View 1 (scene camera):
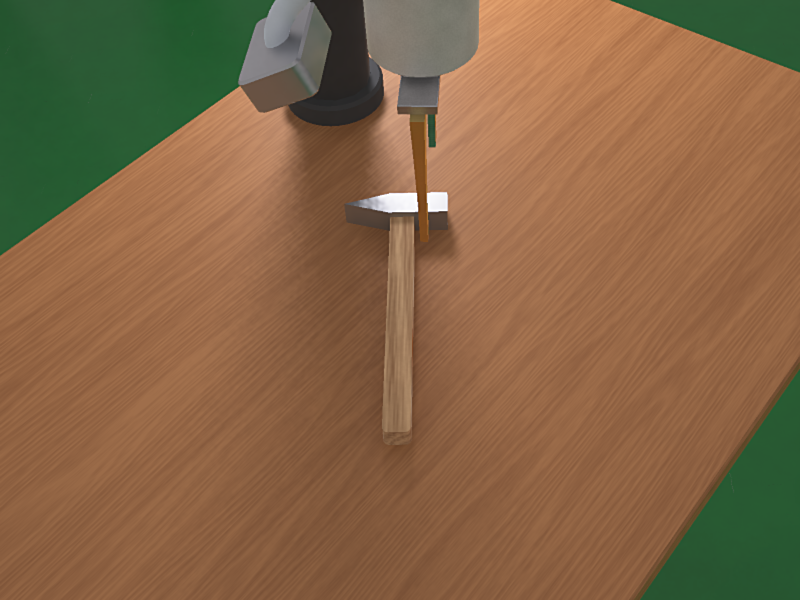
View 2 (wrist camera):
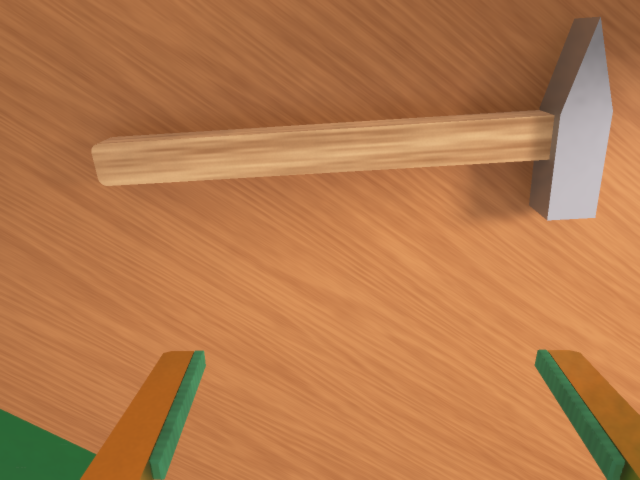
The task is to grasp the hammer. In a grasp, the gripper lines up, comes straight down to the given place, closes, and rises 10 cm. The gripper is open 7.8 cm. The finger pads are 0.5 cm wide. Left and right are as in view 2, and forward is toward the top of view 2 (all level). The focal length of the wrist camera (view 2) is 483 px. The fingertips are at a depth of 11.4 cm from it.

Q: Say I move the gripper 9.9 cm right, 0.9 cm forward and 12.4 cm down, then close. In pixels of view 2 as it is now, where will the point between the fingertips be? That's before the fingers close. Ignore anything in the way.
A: (561, 179)

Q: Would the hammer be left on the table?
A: No

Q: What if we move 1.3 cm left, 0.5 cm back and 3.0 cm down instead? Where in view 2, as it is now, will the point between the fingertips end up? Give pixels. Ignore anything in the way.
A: (316, 308)

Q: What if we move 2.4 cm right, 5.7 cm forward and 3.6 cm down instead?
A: (459, 90)
